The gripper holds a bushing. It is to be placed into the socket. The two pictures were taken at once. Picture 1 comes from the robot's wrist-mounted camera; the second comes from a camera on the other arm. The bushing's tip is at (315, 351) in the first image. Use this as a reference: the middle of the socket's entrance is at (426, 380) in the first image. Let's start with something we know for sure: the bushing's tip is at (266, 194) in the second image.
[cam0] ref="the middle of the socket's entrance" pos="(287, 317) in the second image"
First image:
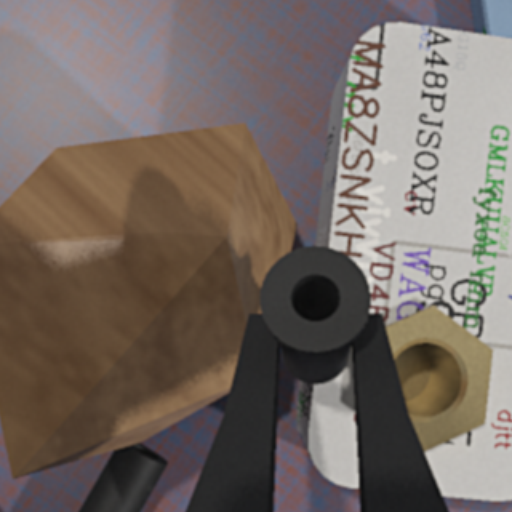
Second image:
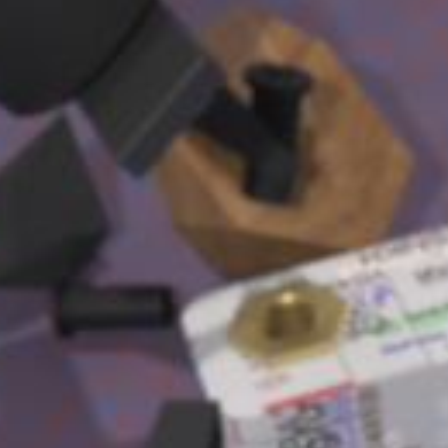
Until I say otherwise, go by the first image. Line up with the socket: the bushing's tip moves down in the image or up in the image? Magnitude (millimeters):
down, 6.0 mm

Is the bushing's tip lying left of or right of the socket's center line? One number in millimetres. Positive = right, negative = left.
-21.1

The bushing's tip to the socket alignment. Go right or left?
right

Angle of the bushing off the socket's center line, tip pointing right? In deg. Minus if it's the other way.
5

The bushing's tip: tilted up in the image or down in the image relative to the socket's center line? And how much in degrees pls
down, 18 degrees
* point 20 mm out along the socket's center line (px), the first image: (454, 390)
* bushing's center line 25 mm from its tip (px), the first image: (315, 301)
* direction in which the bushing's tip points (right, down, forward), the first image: [-0.01, 0.31, 0.95]
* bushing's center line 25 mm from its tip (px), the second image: (278, 81)
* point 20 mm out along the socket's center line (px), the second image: (271, 238)
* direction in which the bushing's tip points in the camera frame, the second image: [-0.15, 0.87, 0.47]
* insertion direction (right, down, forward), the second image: [0.09, 0.76, 0.65]
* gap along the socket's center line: 16.2 mm
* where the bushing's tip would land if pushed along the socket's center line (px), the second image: (279, 256)
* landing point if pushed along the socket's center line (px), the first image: (307, 346)
